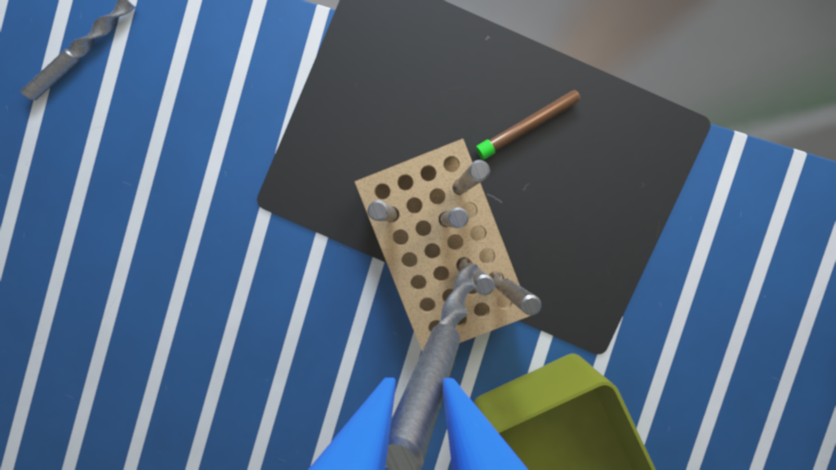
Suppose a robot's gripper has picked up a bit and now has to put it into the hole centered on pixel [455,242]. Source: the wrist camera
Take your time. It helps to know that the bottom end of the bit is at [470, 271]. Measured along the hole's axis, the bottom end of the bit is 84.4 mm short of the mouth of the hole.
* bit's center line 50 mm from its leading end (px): [453, 316]
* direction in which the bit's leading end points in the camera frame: [0.27, -0.27, 0.92]
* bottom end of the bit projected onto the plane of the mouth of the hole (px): [455, 255]
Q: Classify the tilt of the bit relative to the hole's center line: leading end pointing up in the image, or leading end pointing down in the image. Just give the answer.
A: up
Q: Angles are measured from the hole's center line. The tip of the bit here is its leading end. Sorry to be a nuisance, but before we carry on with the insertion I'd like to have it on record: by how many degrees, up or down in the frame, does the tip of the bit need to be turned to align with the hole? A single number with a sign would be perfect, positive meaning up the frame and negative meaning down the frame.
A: -14°
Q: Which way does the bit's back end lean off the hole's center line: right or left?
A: left
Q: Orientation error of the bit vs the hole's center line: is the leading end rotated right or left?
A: right
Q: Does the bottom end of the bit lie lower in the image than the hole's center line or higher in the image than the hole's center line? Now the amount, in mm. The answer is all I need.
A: lower, 11 mm
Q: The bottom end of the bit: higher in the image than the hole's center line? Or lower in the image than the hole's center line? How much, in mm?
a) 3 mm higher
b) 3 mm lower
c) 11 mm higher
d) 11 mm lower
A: d
